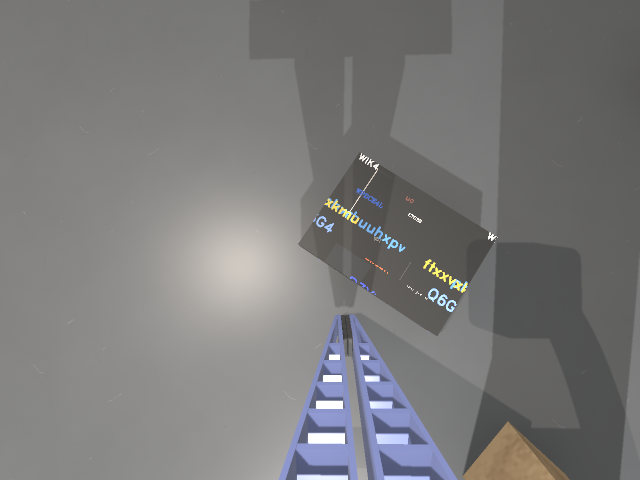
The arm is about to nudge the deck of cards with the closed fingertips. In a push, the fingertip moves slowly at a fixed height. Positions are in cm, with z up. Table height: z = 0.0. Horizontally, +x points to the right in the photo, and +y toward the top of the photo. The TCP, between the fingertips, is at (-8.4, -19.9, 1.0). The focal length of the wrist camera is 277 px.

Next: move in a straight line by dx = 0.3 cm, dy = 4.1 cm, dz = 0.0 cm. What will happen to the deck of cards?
It slides, and turns clockwise by about 20° (seen from above).
